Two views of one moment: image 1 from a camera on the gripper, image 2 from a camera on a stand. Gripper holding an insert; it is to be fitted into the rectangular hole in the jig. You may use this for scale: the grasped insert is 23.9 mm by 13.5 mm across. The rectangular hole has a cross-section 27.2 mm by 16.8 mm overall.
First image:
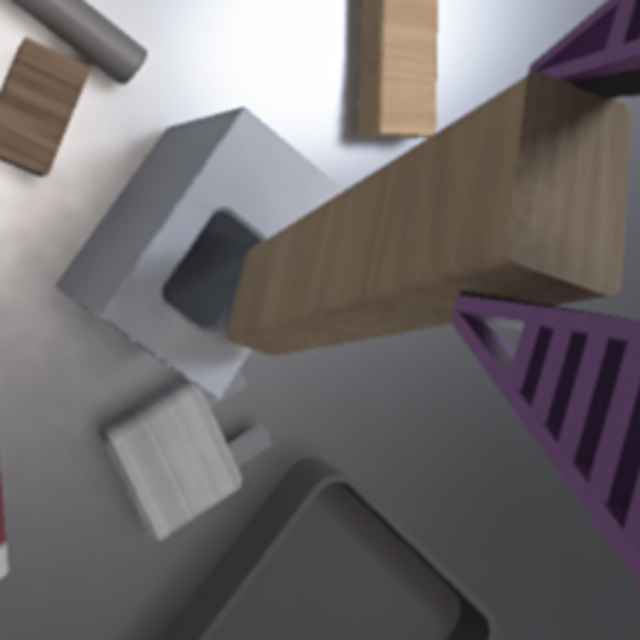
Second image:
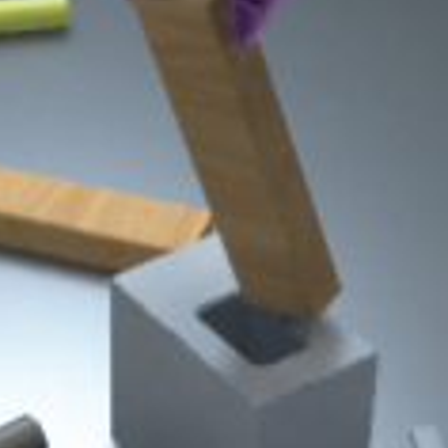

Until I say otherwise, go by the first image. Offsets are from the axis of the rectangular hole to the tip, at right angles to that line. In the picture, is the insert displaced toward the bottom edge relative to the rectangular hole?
Yes
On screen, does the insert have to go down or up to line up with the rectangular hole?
Up
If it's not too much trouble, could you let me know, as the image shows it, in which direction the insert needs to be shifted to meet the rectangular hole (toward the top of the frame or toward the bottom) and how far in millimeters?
Toward the top of the frame, 4.5 mm
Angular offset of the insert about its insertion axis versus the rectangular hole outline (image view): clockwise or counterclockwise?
counterclockwise
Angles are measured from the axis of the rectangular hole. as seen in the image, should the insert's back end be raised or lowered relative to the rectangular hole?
it should be lowered.
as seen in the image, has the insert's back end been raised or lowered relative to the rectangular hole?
it's been raised.
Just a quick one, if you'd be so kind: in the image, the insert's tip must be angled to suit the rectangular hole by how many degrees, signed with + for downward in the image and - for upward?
-14°
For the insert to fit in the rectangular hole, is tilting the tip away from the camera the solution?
No
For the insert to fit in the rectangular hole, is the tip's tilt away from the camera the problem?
Yes
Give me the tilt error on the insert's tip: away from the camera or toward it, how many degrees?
Away from the camera, 11°
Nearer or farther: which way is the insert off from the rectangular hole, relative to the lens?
Farther
